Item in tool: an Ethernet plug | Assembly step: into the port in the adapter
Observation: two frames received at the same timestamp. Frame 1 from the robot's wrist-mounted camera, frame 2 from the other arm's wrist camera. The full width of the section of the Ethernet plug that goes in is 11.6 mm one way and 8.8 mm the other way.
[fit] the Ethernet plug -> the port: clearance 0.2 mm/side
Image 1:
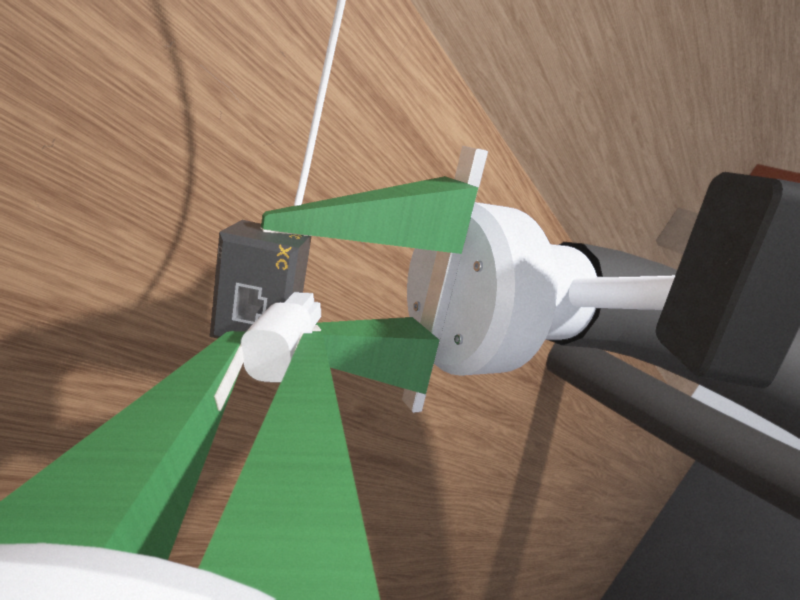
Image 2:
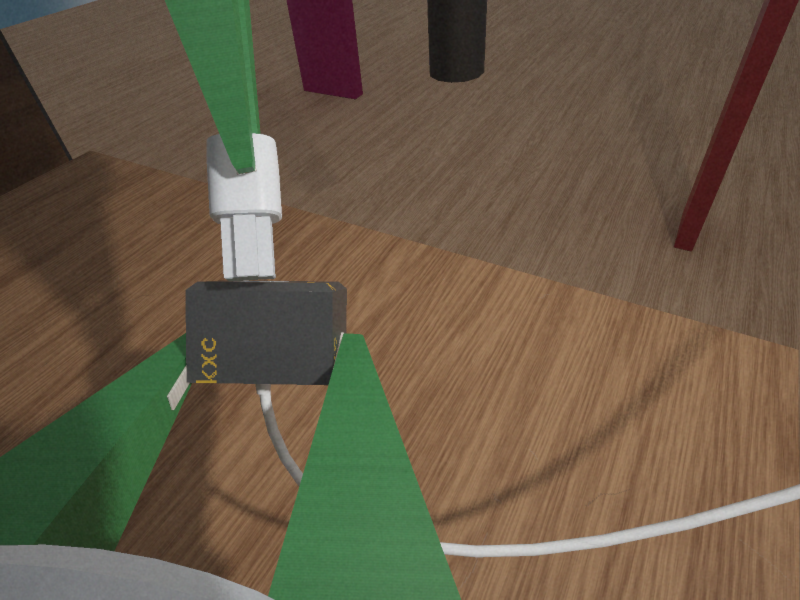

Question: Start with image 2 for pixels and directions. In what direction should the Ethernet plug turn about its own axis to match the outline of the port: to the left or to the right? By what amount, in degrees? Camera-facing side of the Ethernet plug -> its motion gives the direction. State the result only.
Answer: left, 12°
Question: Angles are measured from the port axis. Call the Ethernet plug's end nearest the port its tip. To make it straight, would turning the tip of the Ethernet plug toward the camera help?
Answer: No
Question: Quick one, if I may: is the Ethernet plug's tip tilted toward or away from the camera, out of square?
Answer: Toward
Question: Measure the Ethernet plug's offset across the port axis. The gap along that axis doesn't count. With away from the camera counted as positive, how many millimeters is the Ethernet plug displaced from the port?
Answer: -20.0 mm
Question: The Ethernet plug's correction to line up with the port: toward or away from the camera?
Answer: Away
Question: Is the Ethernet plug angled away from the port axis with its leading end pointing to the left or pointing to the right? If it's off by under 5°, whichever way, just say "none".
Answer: none
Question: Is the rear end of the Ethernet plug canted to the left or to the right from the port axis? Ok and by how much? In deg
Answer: left, 3°
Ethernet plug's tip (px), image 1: [305, 308]
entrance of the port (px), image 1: [246, 304]
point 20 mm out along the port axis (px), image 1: [227, 325]
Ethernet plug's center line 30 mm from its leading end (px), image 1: [272, 349]
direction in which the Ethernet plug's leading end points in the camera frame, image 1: [0.14, -0.38, 0.91]
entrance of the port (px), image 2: [262, 281]
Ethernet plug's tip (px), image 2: [250, 278]
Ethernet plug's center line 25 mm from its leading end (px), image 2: [244, 180]
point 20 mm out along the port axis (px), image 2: [262, 211]
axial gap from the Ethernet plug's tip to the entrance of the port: 1.1 mm
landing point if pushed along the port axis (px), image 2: [250, 283]
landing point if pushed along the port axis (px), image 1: [305, 307]
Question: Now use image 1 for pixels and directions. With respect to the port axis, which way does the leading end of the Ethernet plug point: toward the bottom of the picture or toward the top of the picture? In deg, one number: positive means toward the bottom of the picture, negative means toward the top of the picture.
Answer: -4
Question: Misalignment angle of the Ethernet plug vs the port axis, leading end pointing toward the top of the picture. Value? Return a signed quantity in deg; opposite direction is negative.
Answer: 4
